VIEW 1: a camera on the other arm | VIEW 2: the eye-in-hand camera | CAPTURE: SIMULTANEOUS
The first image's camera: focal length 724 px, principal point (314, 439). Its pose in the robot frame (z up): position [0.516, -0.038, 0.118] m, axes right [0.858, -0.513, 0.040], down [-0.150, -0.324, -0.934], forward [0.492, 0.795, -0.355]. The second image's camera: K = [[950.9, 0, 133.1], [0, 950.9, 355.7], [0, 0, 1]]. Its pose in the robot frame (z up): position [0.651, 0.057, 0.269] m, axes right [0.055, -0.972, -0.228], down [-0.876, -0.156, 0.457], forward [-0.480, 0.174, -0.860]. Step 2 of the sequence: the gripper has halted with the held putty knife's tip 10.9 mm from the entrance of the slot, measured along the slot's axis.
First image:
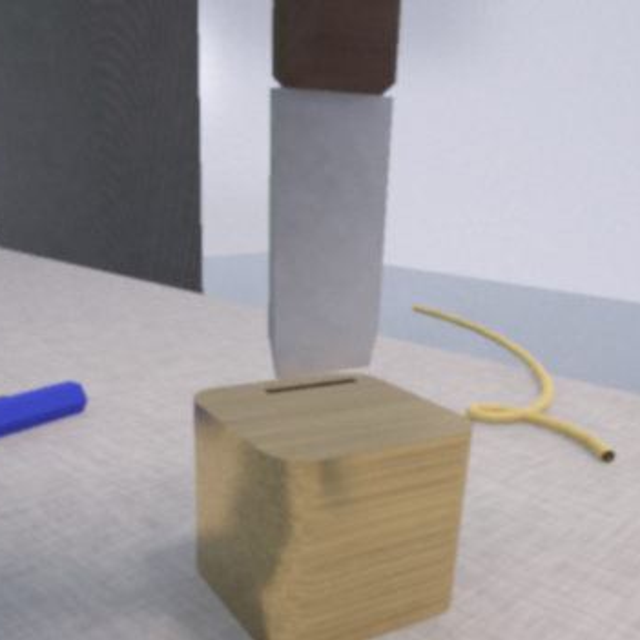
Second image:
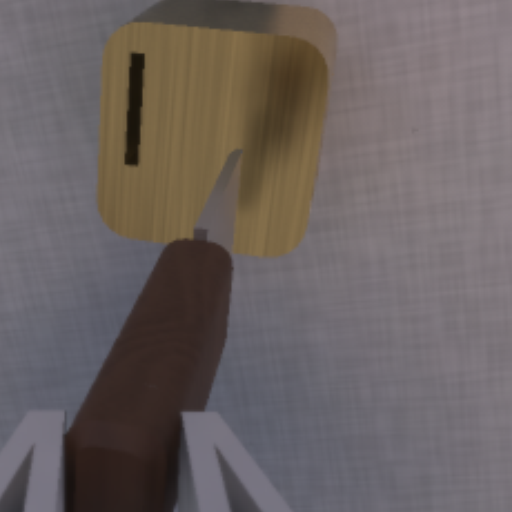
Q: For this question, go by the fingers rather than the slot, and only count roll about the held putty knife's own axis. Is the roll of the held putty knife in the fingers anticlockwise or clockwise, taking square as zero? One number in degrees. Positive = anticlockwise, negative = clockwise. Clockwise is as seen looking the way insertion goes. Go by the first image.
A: -1
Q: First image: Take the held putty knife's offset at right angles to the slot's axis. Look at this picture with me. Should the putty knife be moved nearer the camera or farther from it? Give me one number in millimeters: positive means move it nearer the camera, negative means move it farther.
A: -27.5 mm
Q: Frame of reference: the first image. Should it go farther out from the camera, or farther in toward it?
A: Farther out from the camera, 27.5 mm.
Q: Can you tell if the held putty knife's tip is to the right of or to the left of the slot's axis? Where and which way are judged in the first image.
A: right
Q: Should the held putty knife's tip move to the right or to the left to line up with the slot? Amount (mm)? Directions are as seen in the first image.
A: left, 2.3 mm
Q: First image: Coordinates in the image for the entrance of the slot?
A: (312, 385)
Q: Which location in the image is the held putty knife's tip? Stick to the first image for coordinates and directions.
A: (324, 372)
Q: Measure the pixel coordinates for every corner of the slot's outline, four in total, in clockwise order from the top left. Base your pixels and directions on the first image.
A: (263, 390), (351, 378), (359, 381), (269, 393)
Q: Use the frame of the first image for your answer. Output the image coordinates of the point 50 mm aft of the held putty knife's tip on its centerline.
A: (334, 81)
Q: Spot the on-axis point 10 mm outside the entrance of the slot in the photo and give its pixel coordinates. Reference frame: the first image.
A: (314, 343)
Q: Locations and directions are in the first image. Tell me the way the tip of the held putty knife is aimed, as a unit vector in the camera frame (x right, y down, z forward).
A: [-0.03, 0.93, 0.37]
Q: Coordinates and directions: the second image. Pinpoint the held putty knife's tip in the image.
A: (235, 197)
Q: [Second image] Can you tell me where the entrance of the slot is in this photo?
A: (134, 110)
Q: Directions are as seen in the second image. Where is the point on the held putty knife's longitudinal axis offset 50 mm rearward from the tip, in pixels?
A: (194, 299)
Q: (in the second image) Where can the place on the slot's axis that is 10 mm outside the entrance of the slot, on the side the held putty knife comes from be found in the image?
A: (123, 122)
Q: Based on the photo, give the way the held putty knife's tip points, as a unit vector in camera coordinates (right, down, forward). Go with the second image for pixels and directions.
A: [0.22, -0.47, 0.85]
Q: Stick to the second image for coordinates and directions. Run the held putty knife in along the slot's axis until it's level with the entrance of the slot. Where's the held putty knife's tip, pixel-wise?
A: (242, 181)
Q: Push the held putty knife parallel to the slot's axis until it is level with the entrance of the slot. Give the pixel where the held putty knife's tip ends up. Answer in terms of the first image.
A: (321, 426)
